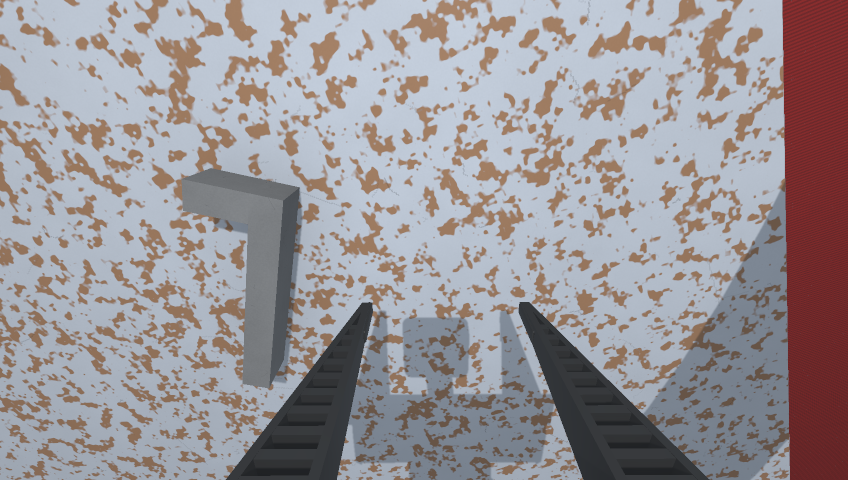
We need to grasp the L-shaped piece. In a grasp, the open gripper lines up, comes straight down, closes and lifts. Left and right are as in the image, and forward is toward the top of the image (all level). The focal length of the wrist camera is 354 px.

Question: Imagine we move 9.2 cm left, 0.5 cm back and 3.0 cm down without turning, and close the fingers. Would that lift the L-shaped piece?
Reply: Yes

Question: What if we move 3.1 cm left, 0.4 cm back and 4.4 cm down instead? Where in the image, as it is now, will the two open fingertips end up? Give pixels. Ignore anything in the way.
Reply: [329, 269] and [445, 269]

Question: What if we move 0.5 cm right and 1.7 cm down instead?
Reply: [387, 287] and [520, 287]

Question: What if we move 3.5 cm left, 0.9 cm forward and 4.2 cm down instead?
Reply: [318, 250] and [438, 250]

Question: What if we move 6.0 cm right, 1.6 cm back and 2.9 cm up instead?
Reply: [514, 382] and [682, 382]
